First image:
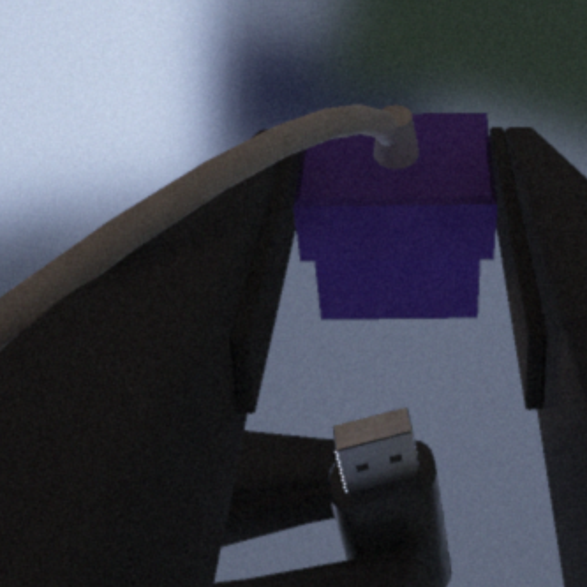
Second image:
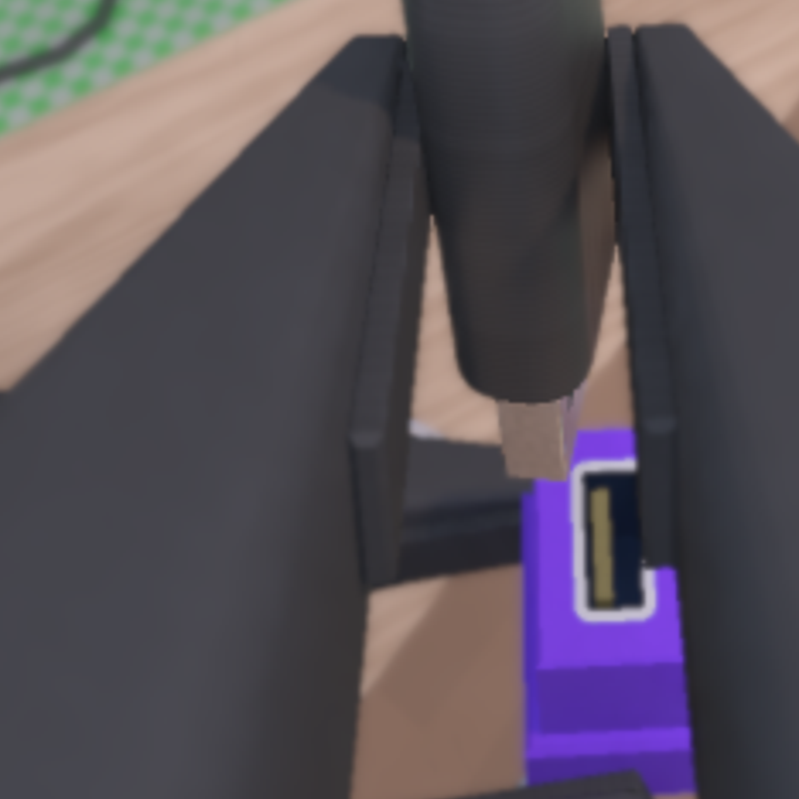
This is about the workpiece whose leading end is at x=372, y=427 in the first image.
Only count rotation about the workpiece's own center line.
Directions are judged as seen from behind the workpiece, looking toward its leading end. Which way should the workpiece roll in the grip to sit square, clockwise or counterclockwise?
counterclockwise
